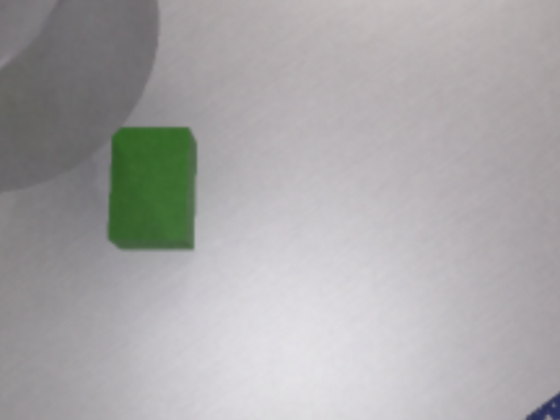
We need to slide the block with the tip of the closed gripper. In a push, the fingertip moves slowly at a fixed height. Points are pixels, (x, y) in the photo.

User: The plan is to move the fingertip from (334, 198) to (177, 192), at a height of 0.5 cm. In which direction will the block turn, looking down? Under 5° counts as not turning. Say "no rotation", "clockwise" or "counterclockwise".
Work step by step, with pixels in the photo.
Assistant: In the photo, it goes mostly left.
The center of mass is at (154, 189).
The push's line passes through the center of mass.
Pushing left, through the center of mass, slides it with almost no turn.
Answer: no rotation
